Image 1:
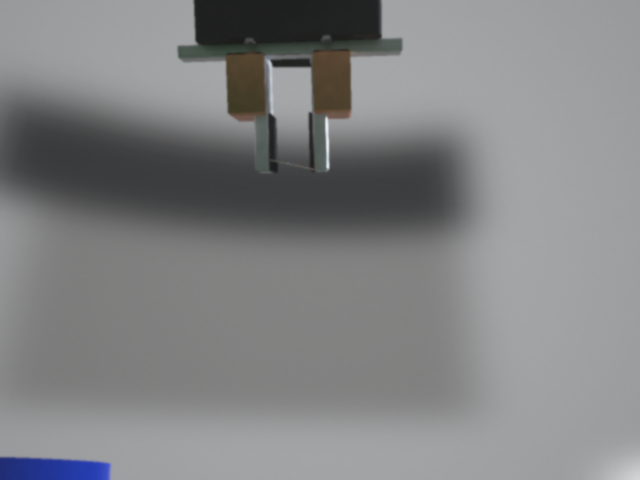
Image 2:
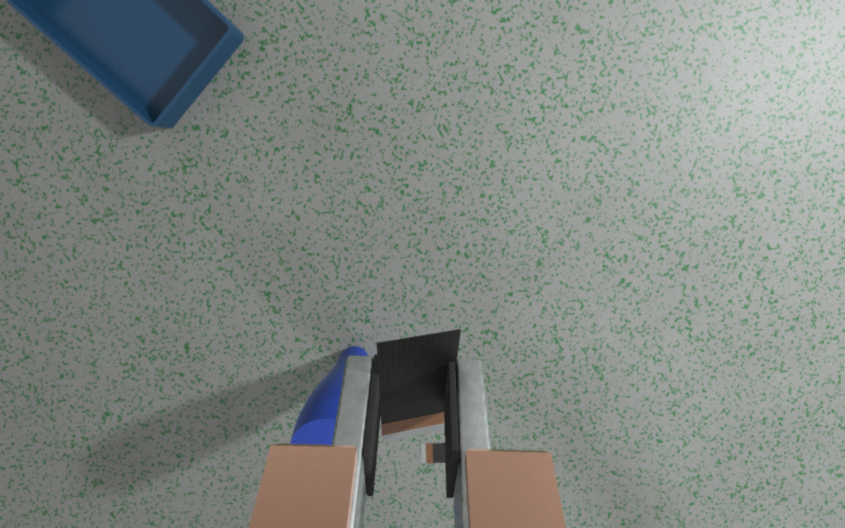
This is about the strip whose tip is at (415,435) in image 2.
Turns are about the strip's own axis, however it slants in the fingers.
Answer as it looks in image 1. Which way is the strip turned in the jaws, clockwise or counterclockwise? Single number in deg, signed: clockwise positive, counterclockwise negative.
14

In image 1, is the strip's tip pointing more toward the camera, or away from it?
Toward

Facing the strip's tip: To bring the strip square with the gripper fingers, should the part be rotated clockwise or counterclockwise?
Counterclockwise

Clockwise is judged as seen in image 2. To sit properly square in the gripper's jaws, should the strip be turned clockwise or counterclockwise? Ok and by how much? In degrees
14 degrees clockwise
